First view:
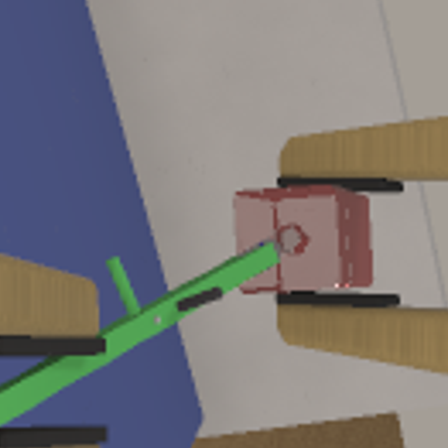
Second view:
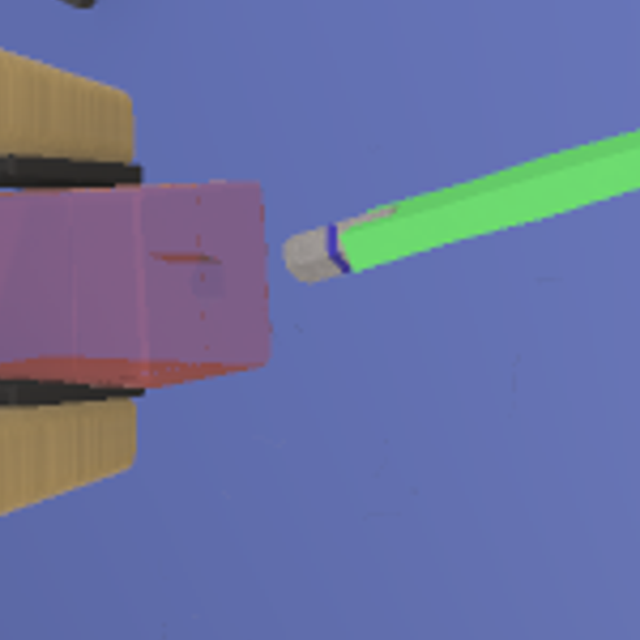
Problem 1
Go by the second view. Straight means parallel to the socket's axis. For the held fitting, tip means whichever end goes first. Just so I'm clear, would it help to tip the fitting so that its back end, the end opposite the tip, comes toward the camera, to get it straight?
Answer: Yes

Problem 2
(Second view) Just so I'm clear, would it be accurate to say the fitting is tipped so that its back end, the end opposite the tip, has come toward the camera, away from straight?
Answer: No

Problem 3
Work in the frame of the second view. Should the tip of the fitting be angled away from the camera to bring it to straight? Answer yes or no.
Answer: yes

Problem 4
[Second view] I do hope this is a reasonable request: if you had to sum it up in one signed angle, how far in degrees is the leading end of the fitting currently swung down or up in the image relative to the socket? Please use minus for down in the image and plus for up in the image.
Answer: -14°

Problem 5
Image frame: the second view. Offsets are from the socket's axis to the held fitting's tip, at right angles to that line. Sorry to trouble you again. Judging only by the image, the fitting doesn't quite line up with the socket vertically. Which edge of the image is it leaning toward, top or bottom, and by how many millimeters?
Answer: Top, 1.4 mm
